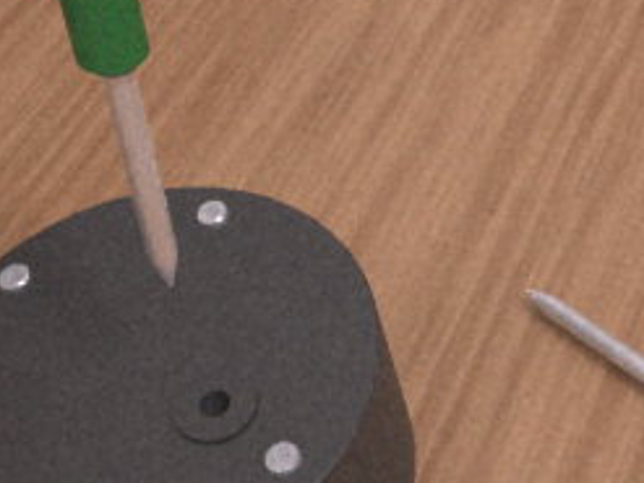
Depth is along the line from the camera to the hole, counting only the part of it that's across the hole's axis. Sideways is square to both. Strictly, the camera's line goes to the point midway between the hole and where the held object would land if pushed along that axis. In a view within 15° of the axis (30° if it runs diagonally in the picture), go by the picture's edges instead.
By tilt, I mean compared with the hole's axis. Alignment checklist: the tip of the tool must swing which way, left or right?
right

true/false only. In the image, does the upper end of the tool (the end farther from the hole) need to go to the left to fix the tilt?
true

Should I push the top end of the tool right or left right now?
Left

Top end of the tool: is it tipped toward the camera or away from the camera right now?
away

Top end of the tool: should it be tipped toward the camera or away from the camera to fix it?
toward

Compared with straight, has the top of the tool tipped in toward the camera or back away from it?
It has tipped 5 degrees back away from the camera.

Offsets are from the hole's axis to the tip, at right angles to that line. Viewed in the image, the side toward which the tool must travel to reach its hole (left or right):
Left

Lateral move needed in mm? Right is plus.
-2.2 mm
